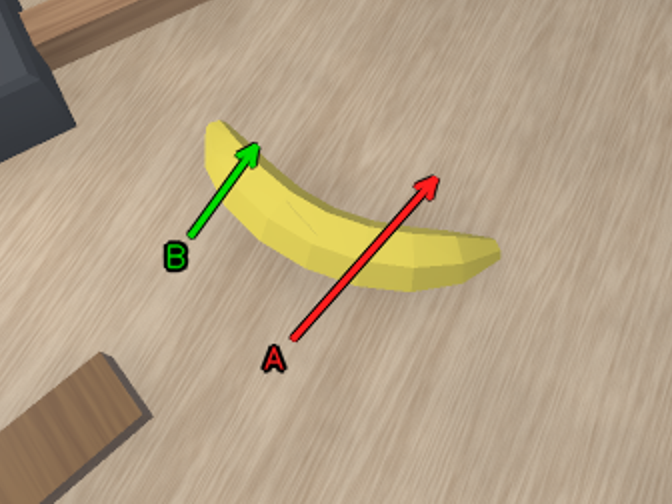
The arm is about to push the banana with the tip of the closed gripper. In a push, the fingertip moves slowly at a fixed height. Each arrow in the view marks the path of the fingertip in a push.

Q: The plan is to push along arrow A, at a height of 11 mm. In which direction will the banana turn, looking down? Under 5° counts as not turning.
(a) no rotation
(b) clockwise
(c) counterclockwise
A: c
